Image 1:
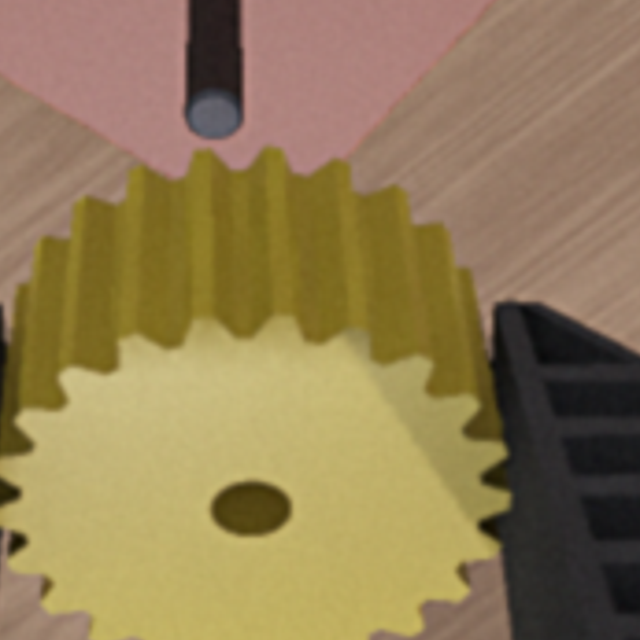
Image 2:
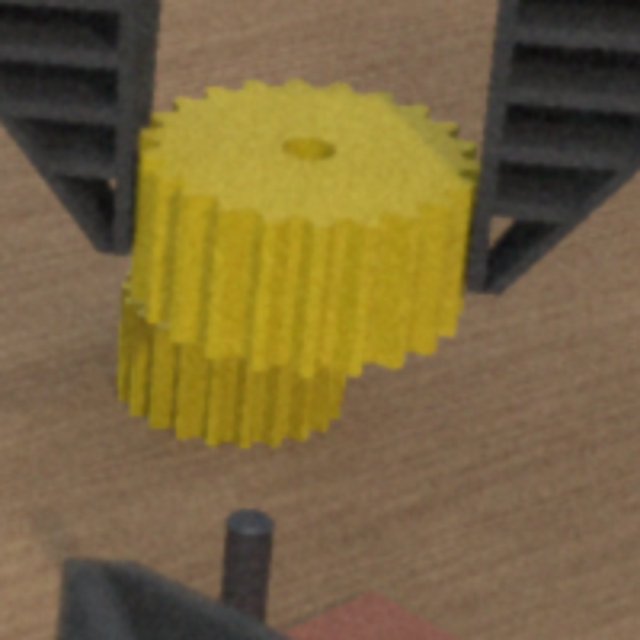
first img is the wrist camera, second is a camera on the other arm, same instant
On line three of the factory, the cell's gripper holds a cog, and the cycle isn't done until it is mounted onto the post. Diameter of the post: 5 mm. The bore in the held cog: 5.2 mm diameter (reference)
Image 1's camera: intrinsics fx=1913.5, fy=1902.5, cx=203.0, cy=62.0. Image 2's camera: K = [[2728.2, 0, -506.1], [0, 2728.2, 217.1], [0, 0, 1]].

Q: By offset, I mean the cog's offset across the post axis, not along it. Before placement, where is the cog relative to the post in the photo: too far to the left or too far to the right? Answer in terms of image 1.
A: It's too far to the right.

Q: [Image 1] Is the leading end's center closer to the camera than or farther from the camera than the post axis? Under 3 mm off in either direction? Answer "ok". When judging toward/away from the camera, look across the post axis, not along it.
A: ok

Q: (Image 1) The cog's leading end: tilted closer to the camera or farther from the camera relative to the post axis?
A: closer

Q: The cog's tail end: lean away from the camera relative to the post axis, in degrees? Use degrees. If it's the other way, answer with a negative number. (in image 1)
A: 3
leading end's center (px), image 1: (245,331)
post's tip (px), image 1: (214,118)
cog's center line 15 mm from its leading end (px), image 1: (250,491)
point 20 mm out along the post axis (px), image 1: (213,267)
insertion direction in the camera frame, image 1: [0.01, -0.52, 0.85]
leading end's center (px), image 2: (293,293)
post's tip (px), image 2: (250,518)
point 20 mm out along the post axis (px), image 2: (265,353)
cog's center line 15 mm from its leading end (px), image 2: (306,162)
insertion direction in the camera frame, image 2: [0.04, 0.90, 0.43]
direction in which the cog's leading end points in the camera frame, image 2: [0.05, 0.88, 0.47]
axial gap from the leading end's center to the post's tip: 27 mm
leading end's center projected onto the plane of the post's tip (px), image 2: (272,521)
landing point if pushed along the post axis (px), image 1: (241,118)

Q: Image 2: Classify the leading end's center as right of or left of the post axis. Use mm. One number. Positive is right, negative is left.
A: 2
